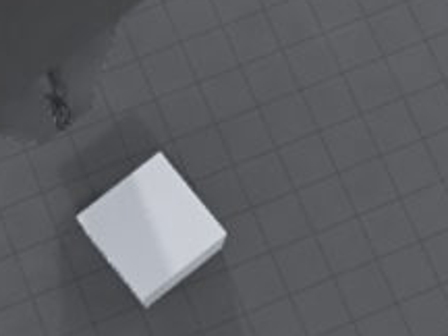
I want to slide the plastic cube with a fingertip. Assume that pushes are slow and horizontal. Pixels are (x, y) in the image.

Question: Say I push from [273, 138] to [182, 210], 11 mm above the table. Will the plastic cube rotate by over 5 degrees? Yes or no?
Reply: No
